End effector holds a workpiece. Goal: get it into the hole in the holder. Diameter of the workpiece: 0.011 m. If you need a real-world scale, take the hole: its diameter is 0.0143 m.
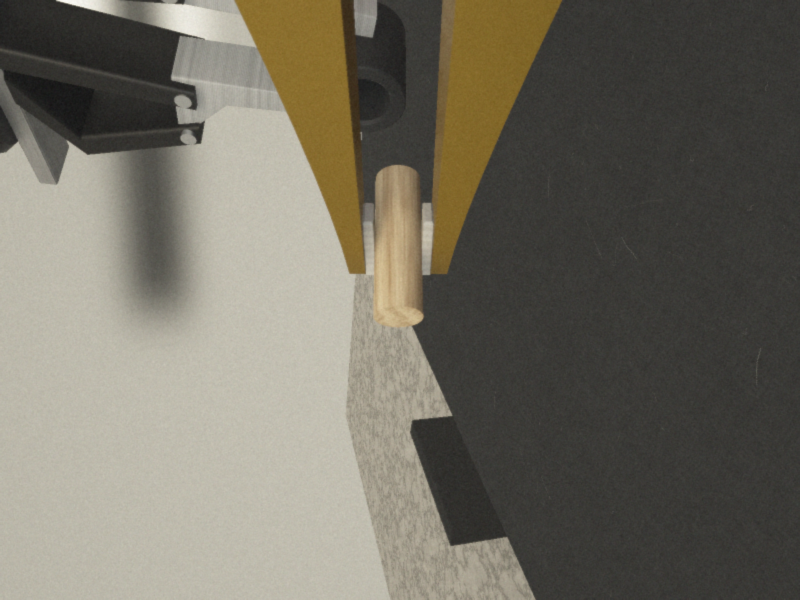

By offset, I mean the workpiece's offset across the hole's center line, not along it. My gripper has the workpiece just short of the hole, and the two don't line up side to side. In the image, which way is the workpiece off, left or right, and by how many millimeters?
Right, 9.2 mm
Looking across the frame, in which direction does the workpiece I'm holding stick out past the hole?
To the right.
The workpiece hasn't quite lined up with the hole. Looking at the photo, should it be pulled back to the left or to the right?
It should be pulled back to the left.
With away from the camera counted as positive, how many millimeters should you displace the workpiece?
-3.0 mm
